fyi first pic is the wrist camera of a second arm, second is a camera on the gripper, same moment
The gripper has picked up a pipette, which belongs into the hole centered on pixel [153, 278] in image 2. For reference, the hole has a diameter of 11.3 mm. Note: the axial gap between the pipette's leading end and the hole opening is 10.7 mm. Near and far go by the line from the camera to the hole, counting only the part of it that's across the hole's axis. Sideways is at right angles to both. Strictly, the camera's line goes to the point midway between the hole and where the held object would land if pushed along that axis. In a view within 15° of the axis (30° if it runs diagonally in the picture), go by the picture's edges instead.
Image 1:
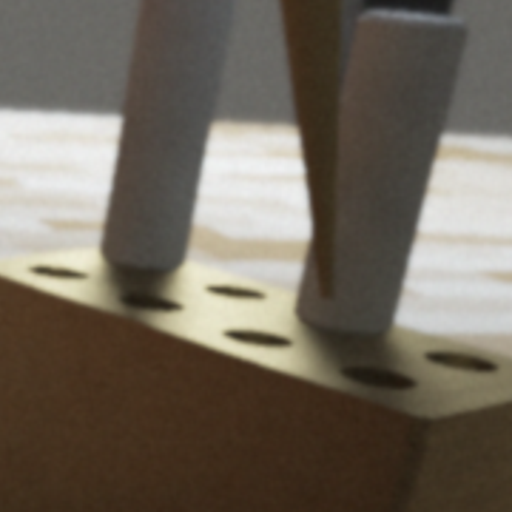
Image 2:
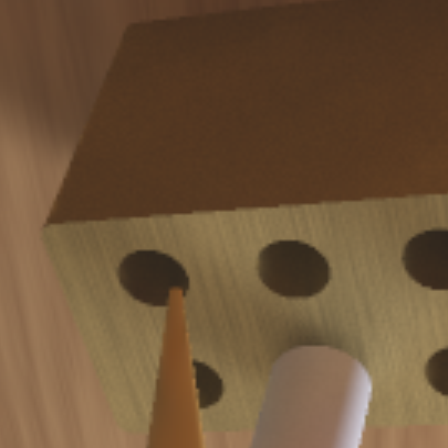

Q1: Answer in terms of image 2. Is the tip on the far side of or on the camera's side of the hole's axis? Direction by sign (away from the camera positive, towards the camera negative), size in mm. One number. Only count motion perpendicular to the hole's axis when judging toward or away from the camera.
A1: -8.9

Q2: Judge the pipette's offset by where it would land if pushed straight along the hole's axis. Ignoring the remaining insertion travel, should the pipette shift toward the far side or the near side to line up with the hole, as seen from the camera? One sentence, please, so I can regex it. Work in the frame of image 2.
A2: It should shift toward the far side.

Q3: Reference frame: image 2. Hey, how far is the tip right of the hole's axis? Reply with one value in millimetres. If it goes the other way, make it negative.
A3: 3.8

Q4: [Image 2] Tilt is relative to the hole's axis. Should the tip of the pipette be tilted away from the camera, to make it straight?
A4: No
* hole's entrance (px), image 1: (378,377)
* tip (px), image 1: (327,297)
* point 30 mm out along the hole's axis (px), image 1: (430,172)
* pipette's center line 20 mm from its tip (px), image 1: (319,158)
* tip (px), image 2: (175,293)
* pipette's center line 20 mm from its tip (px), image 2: (175,373)
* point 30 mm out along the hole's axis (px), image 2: (105,417)
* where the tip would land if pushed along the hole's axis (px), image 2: (191,245)
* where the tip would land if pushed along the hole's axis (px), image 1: (310,367)

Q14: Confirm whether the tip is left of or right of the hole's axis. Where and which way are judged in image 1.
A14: left
